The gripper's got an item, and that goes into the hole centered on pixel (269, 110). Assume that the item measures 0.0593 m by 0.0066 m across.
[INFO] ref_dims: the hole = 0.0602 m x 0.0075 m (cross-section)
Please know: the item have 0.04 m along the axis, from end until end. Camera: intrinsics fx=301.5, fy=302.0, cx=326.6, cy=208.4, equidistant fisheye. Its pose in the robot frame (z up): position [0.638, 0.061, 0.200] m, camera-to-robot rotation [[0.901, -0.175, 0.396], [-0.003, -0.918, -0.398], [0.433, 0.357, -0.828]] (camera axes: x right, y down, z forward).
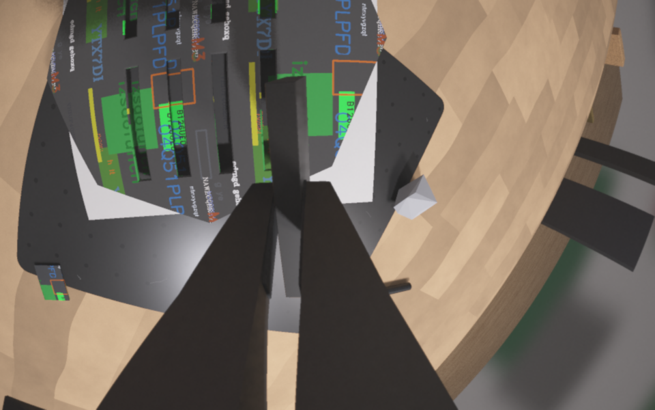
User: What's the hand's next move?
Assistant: Tilt the item's tail end 8° to the right and 4° toward the top of the picture, pivoting on its leading end. Shift the item 12 mm to the left and 15 mm toward the top of the picture. Then slide it straight in.
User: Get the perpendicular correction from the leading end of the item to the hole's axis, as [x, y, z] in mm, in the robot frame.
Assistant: [-11.4, 14.6, -3.5]
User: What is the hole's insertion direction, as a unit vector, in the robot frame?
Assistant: [0.29, 0.00, -0.96]
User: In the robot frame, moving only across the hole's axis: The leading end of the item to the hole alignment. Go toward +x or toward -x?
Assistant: -x
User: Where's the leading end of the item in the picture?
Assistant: (300, 158)
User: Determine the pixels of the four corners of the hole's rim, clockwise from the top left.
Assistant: (259, 50), (275, 49), (279, 169), (264, 169)
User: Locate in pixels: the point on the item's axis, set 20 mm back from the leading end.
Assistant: (295, 178)
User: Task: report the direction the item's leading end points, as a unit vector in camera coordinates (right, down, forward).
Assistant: [-0.01, -0.45, 0.89]
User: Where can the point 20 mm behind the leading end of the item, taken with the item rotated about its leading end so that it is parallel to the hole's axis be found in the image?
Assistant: (304, 174)
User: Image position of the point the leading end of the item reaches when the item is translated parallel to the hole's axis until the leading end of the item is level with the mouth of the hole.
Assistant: (294, 138)
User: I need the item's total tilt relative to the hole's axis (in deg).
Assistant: 9
